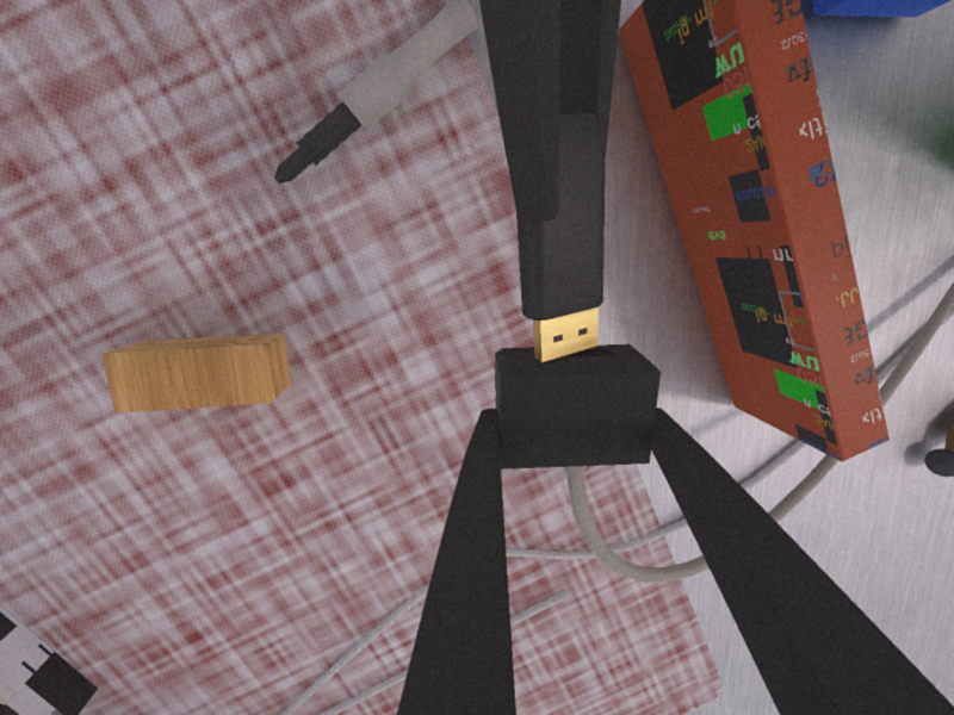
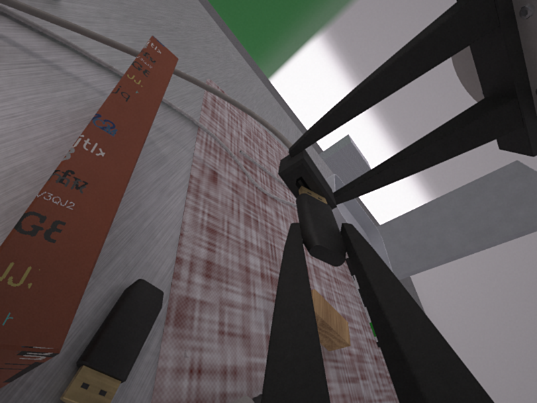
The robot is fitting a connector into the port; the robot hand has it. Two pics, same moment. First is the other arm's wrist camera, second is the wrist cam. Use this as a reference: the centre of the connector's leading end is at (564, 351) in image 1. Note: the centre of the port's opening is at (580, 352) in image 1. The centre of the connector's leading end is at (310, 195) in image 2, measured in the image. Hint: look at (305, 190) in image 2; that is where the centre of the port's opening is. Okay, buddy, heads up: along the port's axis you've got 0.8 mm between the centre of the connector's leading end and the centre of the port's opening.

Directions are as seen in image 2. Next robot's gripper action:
Swing the connector's rear end 4° left and 2° closer to the camera, pivoting on its tip. Roll it 24° clockwise, as seen from its rear end. Move the connector 2.5 mm left and 2.9 mm closer to the camera. Then push it straight in.

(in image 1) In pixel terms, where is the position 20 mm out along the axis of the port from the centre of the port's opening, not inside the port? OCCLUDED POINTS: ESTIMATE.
(586, 256)

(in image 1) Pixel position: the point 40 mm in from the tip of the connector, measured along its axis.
(559, 140)

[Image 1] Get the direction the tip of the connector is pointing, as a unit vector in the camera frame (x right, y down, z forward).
[0.09, 0.92, 0.37]

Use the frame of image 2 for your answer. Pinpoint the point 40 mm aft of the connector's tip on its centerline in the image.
(325, 249)

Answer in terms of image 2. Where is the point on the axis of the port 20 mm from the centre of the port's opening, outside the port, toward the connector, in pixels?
(306, 210)

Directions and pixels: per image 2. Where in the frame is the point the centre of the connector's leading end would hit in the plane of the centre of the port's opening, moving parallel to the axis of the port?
(310, 194)

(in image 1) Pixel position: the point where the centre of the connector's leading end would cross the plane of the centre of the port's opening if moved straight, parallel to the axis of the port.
(564, 354)

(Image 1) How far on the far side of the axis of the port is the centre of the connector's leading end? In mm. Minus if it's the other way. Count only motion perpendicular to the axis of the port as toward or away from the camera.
-1.8
